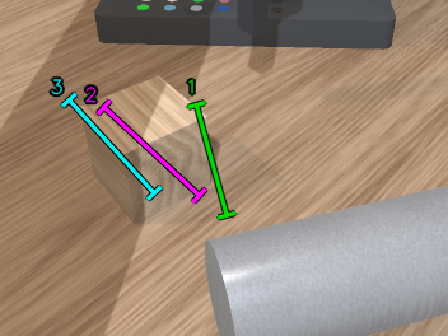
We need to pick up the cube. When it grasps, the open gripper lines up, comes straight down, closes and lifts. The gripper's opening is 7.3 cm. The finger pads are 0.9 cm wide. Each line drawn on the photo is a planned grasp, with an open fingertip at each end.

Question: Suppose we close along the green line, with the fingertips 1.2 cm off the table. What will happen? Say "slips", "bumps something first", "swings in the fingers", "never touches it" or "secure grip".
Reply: slips
